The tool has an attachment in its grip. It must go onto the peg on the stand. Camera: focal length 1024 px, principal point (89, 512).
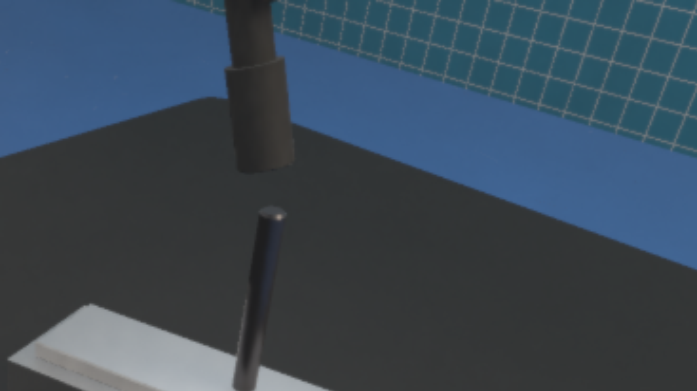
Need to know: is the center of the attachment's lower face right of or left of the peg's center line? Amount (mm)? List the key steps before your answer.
Lower end at (265, 165), peg at (273, 210)
Gap along the axis ≈ 13.1 mm
Pushed straight on, it lands at (256, 225)
Its miss has a component of 14.3 px left
Scale that way ≈ 4.6 px/mm
Offset = 14.3 / 4.6 = 3.1 mm
Answer: 3.1 mm left
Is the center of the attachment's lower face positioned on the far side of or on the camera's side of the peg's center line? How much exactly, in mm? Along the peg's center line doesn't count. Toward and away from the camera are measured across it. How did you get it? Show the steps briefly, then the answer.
Lower end at (265, 165), peg at (273, 210)
Gap along the axis ≈ 13.1 mm
Pushed straight on, it lands at (256, 225)
Its miss has a component of 16.3 px towards the camera
Scale that way ≈ 1.89 px/mm
Offset = 16.3 / 1.89 = 8.6 mm
Answer: 8.6 mm to the camera's side
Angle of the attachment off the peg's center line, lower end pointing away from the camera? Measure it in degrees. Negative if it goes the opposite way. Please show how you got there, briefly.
If it were straight, the attachment would be seen about 69° from end-on
It's seen about 78° from end-on
Its upper end leans 78 - 69 = 9° away from the camera, so its lower end points towards the camera
Answer: -9
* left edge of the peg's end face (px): (262, 209)
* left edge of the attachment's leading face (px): (237, 170)
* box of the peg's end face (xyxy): [262, 206, 284, 215]
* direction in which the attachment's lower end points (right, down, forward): [0.20, 0.86, 0.47]
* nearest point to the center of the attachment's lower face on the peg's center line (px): (283, 152)
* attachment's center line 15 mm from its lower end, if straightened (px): (277, 91)
